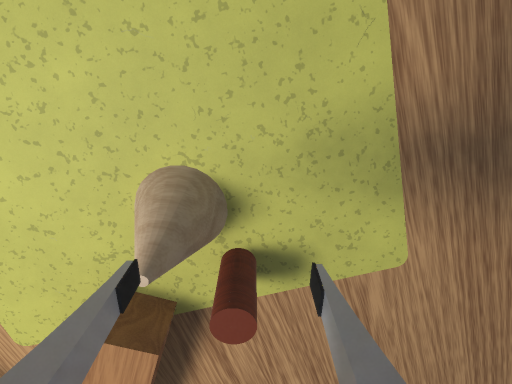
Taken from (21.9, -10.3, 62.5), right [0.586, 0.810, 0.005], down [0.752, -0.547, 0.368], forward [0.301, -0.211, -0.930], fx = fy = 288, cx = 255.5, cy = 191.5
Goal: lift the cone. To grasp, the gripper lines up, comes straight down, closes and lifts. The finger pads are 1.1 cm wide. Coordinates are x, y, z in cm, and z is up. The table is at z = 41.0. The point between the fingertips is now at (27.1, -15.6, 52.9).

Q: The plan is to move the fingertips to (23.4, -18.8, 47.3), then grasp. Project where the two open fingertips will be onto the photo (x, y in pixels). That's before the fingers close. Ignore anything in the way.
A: (89, 193) and (210, 195)

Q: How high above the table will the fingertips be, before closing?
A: 6.3 cm

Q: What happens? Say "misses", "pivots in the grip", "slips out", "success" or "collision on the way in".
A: misses

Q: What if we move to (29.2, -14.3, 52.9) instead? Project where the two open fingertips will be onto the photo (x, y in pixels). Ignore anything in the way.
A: (198, 291) and (363, 293)

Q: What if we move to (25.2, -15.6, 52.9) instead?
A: (105, 238) and (285, 241)
